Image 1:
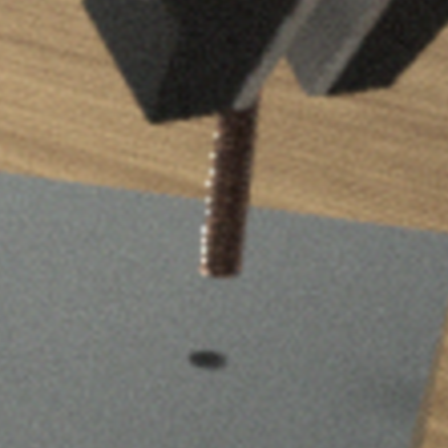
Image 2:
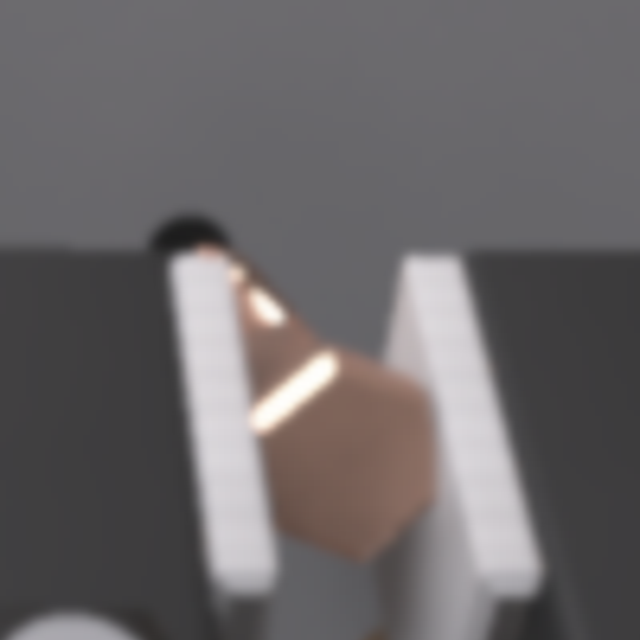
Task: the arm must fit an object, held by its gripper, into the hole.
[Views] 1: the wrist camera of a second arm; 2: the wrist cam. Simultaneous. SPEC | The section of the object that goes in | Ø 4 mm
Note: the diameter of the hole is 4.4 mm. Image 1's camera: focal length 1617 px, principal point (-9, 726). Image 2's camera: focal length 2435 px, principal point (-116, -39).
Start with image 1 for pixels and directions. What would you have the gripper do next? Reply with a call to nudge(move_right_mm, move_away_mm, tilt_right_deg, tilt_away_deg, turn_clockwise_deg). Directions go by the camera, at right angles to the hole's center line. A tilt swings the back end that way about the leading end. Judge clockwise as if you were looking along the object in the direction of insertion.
nudge(0.0, -0.2, 1, 0, 0)
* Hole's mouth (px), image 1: (209, 359)
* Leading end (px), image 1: (220, 271)
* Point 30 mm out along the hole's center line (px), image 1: (249, 30)
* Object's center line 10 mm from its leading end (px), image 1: (232, 163)
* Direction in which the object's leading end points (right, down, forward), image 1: [-0.03, 0.81, 0.58]
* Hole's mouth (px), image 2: (189, 257)
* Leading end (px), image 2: (218, 290)
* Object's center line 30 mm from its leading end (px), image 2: (346, 461)
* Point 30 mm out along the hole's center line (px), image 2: (302, 405)
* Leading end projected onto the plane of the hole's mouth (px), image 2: (192, 255)
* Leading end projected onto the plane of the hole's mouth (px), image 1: (209, 359)
